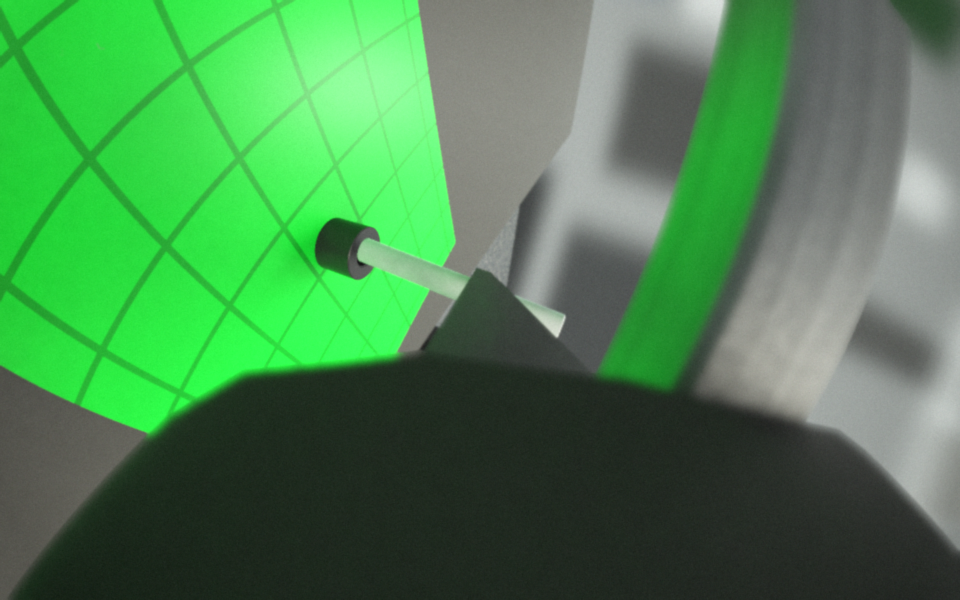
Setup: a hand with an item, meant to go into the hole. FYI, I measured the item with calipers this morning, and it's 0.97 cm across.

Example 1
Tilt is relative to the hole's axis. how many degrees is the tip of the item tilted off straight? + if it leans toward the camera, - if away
+4°

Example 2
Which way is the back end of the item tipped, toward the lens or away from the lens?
Away from the lens

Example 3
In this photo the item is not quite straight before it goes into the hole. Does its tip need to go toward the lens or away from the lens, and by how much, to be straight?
Away from the lens, 4°

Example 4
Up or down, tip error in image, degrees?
Up 3°

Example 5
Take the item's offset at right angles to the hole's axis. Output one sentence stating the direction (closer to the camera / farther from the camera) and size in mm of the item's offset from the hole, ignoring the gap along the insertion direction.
The item is 8 mm closer to the camera.

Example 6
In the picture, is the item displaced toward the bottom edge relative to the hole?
No
